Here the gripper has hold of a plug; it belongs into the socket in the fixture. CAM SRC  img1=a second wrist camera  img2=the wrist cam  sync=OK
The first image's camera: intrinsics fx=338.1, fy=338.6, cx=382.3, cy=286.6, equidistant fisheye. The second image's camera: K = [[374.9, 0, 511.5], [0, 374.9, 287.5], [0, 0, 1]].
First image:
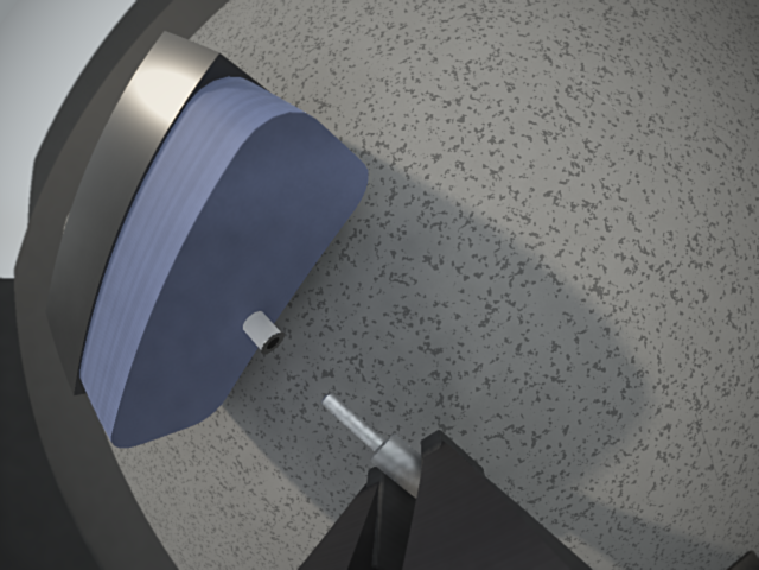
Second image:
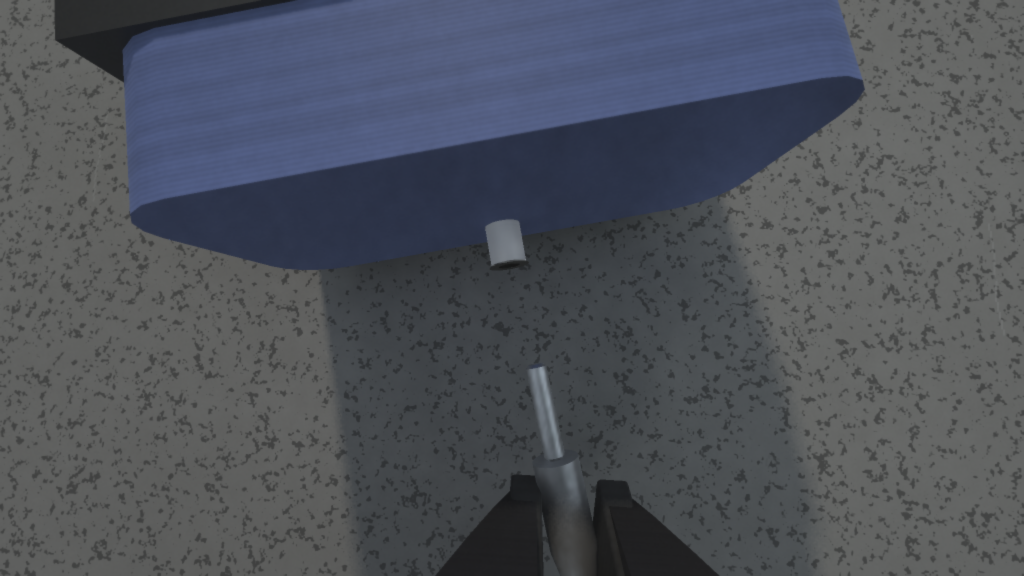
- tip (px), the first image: (325, 396)
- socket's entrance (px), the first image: (272, 343)
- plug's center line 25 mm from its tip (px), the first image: (404, 465)
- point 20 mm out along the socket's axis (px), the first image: (324, 397)
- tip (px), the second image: (535, 363)
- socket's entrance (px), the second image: (509, 265)
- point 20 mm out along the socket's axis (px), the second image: (525, 362)
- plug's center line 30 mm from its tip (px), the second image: (568, 524)
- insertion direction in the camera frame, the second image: [-0.17, -0.98, 0.12]
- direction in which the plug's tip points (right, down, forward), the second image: [-0.20, -0.97, 0.11]
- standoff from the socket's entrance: 20.5 mm
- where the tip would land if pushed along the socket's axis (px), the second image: (517, 262)
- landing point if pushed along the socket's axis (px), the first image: (271, 339)
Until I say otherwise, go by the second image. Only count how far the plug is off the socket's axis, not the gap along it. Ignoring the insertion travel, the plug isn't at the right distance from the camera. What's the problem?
It's too close to the camera.
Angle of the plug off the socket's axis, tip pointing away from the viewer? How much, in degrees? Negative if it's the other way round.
-1
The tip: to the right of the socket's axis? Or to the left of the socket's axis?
right
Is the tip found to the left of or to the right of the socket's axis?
right
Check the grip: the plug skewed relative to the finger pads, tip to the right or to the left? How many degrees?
left, 14°
